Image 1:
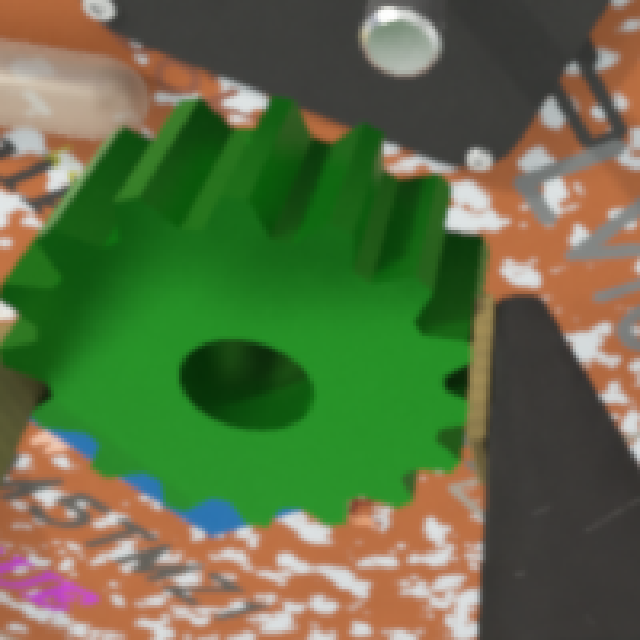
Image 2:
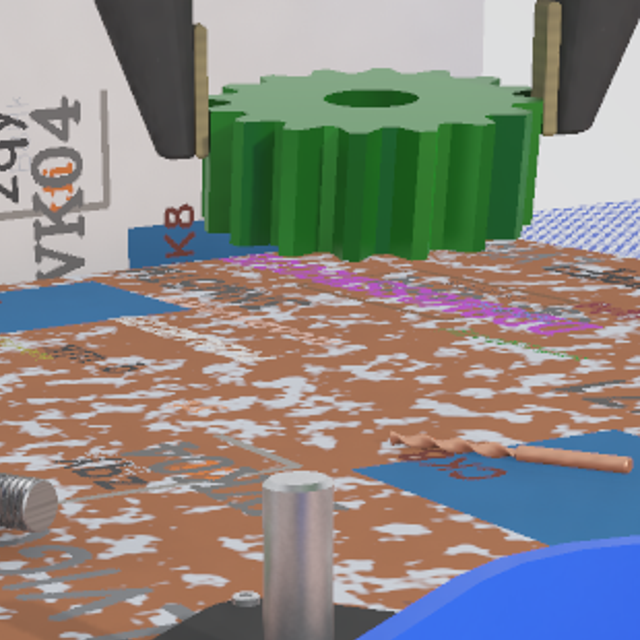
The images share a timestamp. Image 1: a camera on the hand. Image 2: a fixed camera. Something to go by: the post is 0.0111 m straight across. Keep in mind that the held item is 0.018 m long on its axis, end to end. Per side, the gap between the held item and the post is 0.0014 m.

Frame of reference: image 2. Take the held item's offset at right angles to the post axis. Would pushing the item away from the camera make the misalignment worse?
Yes
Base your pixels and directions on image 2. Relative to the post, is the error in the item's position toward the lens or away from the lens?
Away from the lens
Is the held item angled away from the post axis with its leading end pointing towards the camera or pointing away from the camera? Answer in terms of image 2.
away
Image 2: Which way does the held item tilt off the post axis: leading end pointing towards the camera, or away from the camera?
away
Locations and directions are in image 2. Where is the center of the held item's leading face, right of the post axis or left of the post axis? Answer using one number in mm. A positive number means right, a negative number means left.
+9.8
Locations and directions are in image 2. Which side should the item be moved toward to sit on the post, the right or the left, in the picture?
left
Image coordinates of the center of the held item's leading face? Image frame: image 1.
(288, 277)
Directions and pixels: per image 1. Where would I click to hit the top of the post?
(399, 47)
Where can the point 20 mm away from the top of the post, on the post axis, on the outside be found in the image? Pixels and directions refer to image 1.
(384, 135)
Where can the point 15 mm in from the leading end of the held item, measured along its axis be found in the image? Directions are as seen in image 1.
(255, 366)
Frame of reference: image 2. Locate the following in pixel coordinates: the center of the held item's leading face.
(363, 219)
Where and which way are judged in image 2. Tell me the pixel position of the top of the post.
(298, 477)
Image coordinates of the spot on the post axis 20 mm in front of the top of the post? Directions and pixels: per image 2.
(298, 350)
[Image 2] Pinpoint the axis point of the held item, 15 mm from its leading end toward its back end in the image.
(369, 119)
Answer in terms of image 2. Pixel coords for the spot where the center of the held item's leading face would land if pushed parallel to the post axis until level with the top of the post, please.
(361, 465)
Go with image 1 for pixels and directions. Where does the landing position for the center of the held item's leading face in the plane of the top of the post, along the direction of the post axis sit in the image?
(334, 86)
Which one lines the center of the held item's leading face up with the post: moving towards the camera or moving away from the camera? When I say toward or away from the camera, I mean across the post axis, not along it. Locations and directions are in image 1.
towards
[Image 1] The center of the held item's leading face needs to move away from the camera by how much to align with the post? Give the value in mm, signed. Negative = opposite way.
-9.6
